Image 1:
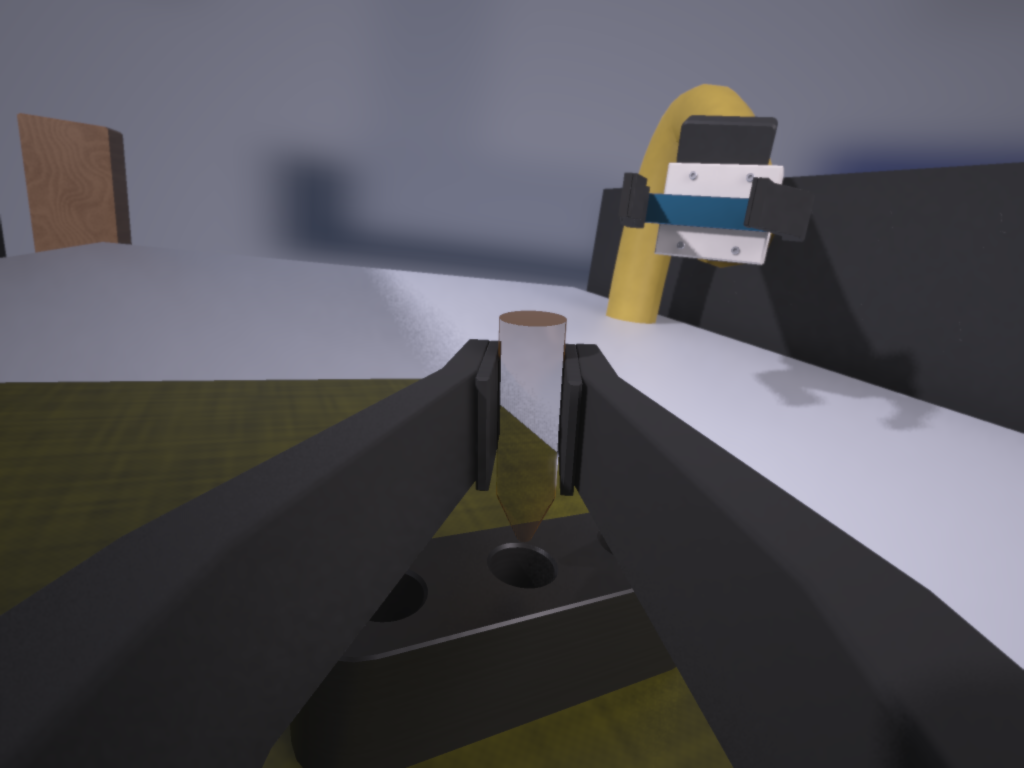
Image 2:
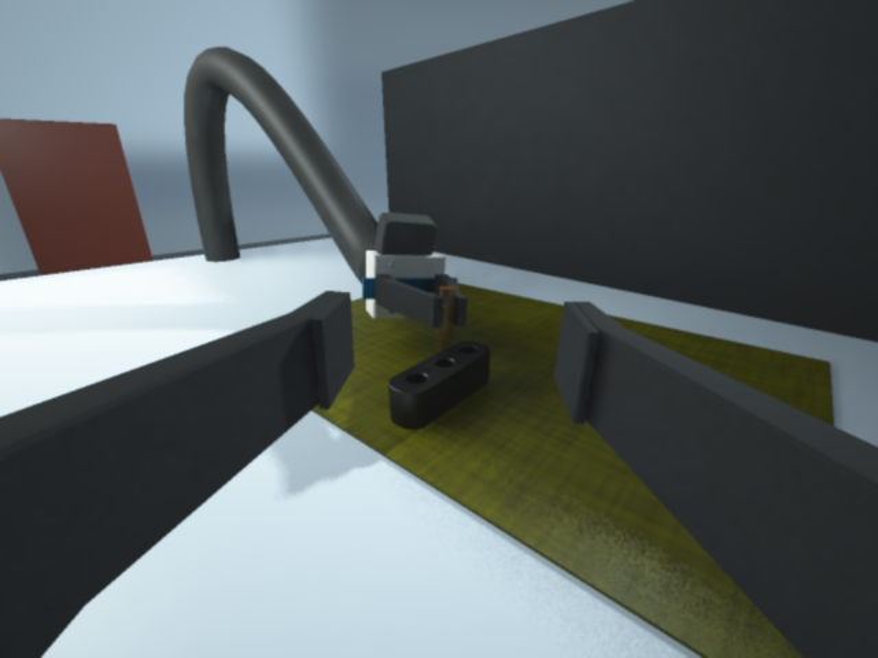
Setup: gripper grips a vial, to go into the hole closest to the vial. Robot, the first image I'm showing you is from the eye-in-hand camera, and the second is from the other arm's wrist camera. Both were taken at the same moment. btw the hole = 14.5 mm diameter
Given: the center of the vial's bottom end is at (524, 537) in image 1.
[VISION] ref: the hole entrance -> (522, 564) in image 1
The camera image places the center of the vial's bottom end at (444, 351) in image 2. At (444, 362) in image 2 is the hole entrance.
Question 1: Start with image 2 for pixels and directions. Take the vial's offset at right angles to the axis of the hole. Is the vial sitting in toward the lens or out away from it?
out
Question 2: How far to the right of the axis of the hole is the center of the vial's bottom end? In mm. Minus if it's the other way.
0
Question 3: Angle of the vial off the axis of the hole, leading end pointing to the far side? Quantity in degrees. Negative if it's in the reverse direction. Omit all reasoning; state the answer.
-6
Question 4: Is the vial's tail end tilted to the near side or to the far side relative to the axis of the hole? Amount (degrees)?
6° to the far side
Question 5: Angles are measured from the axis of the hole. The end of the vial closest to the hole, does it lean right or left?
It leans left.
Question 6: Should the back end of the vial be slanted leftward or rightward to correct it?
It should be slanted leftward.
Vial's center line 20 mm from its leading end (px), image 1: (527, 453)
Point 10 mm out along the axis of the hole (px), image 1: (528, 524)
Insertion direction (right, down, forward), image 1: [-0.13, 0.95, 0.28]
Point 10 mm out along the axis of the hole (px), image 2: (444, 350)
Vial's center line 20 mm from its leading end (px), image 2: (445, 325)
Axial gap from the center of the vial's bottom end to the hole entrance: 8 mm
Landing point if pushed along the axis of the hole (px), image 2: (444, 361)
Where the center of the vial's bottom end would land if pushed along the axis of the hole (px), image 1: (518, 570)
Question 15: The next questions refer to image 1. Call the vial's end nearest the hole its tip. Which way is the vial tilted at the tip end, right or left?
Right
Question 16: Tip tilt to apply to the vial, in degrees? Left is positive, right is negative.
+5°
